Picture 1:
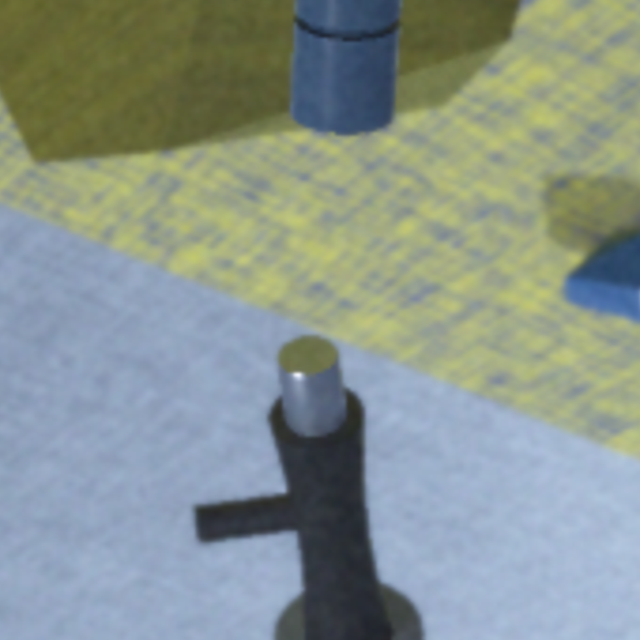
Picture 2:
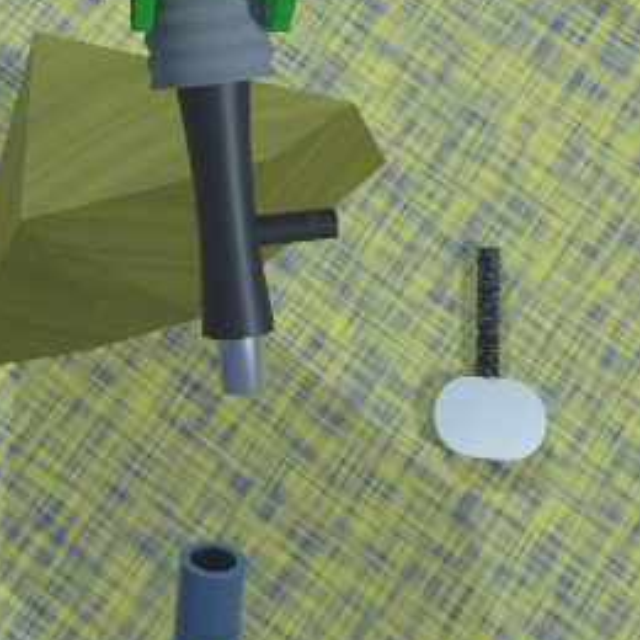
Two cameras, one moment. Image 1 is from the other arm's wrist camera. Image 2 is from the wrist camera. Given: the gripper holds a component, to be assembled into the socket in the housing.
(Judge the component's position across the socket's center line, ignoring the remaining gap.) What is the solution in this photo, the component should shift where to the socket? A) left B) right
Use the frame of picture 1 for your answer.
B
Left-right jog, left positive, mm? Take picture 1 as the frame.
-2.1 mm
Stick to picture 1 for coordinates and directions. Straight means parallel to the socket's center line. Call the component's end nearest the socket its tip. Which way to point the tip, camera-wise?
Away from the camera.
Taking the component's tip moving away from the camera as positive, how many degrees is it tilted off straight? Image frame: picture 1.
-10°
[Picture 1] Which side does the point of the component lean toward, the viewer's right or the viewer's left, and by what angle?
The viewer's left, 8°
